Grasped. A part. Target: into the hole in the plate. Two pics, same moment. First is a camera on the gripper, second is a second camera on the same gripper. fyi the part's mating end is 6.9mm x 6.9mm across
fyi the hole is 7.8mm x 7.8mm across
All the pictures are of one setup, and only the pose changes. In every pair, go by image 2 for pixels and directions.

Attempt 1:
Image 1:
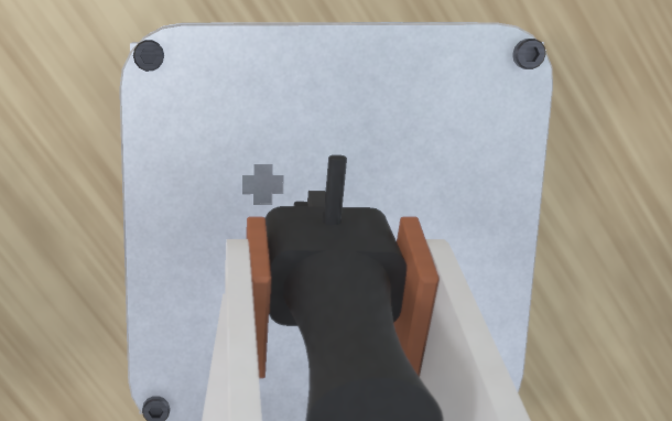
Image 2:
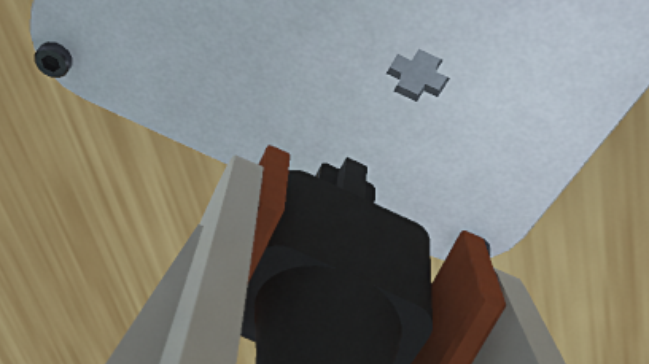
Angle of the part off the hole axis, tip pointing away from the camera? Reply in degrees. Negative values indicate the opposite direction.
11
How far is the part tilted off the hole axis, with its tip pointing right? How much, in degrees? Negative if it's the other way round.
-4
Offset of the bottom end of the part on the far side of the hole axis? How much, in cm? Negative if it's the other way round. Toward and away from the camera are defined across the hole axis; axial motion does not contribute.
-0.04
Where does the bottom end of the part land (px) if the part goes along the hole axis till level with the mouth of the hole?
[375, 63]
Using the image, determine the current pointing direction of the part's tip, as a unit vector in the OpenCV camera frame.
[0.14, -0.45, 0.88]
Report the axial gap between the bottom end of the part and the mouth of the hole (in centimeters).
2.54

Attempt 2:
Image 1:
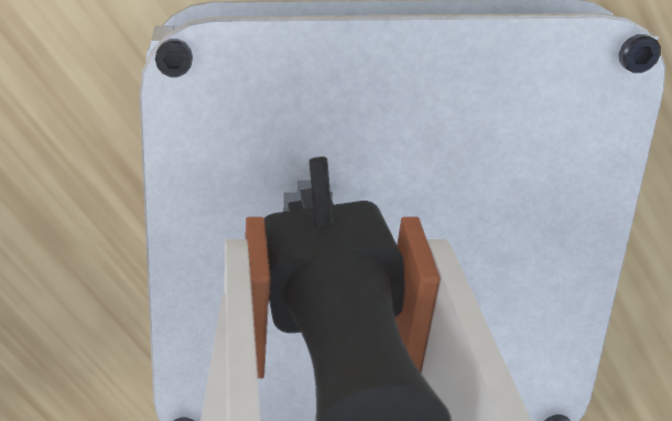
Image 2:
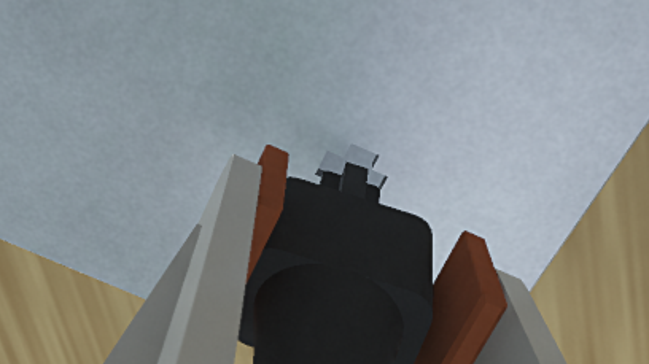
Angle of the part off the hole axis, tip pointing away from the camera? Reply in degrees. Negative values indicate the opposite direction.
2
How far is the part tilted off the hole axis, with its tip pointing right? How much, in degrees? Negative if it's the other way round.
1
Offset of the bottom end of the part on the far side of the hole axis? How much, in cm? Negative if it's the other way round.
0.03
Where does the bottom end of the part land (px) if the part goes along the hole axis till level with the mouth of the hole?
[350, 177]
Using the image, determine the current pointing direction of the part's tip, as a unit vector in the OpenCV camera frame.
[0.16, -0.42, 0.89]
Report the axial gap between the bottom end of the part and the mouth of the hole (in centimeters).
0.21

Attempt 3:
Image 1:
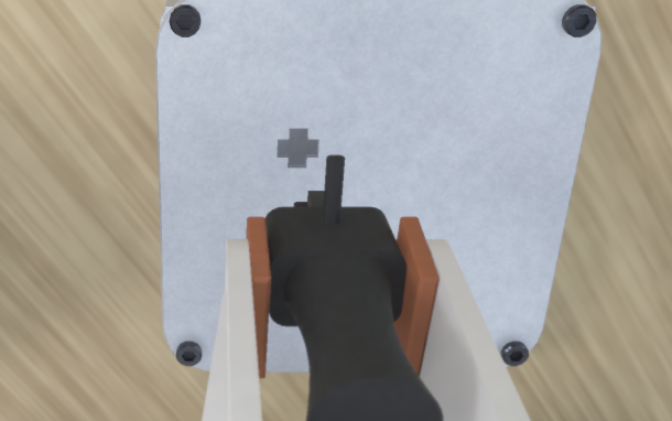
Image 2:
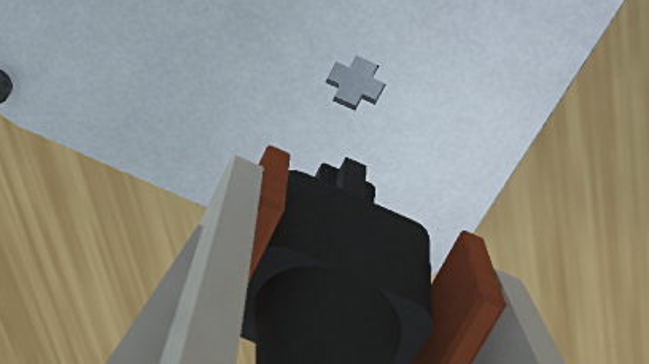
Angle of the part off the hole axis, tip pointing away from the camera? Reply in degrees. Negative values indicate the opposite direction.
0
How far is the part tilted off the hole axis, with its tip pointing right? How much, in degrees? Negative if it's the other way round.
0
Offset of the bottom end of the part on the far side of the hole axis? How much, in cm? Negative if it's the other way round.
0.00
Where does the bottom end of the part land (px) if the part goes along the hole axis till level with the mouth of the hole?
[355, 83]
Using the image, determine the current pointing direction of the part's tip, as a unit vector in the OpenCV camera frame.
[0.14, -0.45, 0.88]
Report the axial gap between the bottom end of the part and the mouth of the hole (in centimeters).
2.76

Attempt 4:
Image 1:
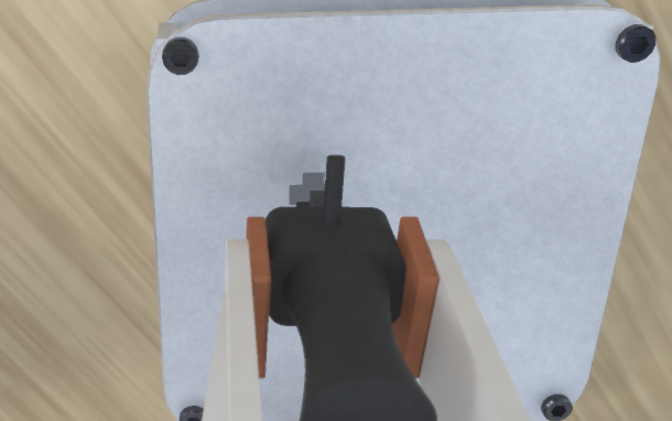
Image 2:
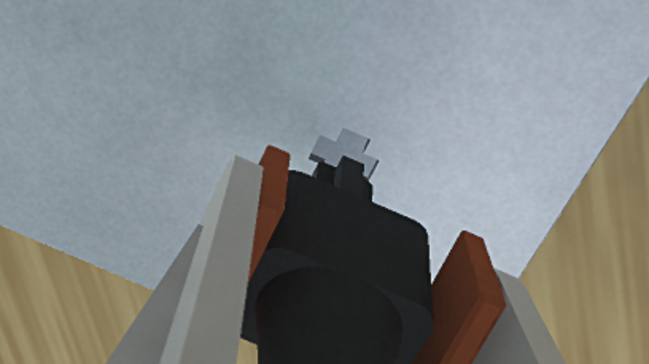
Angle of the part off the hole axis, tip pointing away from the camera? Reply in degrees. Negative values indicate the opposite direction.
-2
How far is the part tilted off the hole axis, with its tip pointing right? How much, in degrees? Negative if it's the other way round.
-2
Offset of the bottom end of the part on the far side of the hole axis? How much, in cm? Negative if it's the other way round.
-0.01
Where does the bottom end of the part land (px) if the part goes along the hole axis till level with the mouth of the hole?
[344, 159]
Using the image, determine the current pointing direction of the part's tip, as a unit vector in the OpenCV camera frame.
[0.13, -0.46, 0.88]
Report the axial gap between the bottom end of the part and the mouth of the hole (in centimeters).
0.52
